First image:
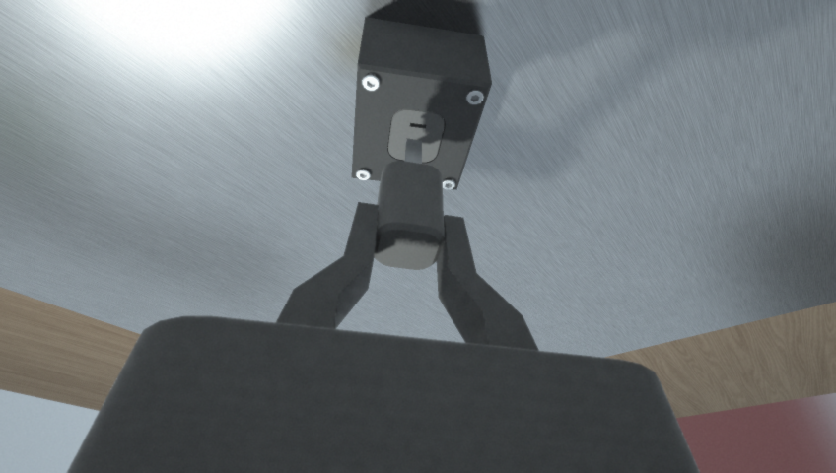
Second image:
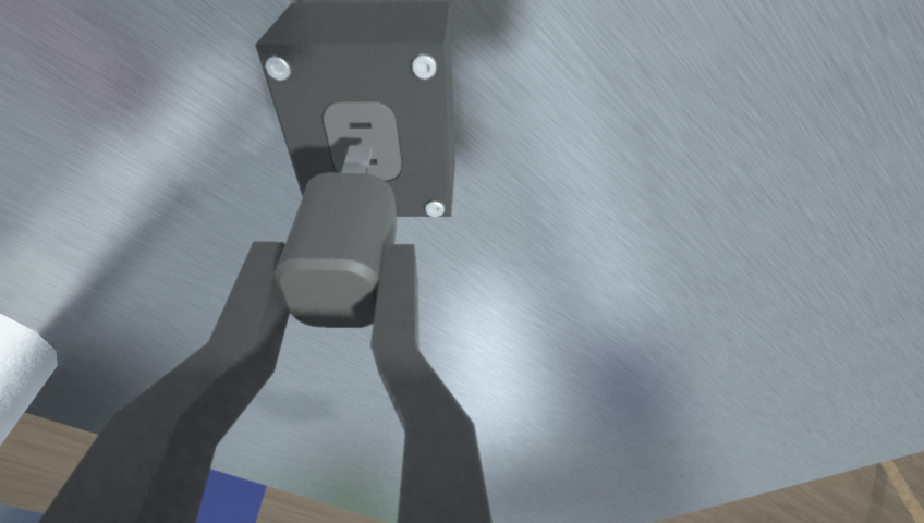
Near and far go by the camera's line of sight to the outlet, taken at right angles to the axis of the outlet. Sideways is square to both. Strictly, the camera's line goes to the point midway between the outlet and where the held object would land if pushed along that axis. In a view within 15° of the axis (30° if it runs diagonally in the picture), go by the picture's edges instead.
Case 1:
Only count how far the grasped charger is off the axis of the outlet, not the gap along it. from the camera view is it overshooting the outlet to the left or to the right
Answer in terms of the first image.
to the left

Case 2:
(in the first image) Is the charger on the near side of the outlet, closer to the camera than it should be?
Yes

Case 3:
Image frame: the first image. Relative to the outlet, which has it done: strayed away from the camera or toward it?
toward

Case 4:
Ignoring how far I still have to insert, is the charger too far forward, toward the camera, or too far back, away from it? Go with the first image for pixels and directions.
It's too far forward.

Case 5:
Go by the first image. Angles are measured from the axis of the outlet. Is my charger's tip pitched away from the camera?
Yes.
